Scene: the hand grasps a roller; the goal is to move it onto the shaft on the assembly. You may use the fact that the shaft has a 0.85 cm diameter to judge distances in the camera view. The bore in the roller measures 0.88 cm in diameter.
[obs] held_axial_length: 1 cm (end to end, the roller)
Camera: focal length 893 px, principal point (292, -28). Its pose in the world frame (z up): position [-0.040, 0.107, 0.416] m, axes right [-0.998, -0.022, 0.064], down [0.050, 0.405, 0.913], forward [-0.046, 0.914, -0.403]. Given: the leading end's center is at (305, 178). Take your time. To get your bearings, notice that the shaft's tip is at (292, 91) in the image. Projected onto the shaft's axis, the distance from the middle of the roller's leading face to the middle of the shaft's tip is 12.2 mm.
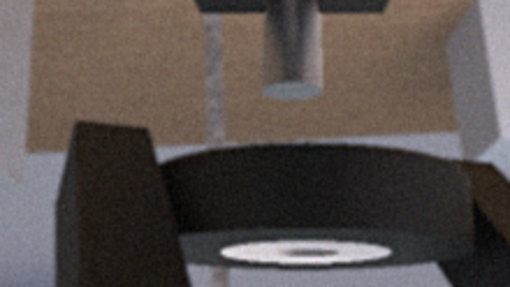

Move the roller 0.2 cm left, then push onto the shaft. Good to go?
Yes. It's already straight, so go ahead.

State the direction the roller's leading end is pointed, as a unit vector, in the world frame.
[-0.06, 0.00, -1.00]

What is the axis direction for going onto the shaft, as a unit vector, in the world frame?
[-0.06, 0.00, -1.00]

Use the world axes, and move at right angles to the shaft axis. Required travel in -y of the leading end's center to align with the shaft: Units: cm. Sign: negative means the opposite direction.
0.0

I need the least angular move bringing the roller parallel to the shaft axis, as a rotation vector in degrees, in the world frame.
[0, 0, 0]

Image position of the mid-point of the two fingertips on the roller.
(291, 183)

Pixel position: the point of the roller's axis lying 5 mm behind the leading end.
(305, 215)

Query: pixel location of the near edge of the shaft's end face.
(291, 82)

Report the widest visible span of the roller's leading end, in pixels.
325 px

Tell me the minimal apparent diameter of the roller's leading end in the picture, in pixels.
66 px

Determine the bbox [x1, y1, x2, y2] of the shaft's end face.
[262, 82, 322, 99]

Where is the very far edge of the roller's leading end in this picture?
(304, 205)

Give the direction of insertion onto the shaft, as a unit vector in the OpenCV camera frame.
[0.00, -0.91, 0.41]

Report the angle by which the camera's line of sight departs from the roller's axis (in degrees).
78.8 degrees

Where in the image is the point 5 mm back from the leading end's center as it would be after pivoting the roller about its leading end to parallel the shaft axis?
(305, 215)
